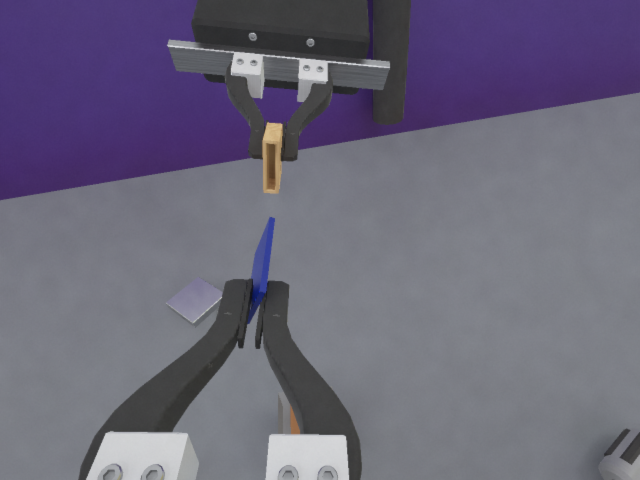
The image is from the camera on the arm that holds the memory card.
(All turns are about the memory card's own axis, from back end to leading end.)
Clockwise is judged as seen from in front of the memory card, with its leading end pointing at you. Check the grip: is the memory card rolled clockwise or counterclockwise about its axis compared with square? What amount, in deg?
counterclockwise, 16°
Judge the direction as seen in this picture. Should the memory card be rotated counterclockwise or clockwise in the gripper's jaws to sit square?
counterclockwise
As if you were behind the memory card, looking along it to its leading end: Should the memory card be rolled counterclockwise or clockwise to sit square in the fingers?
counterclockwise
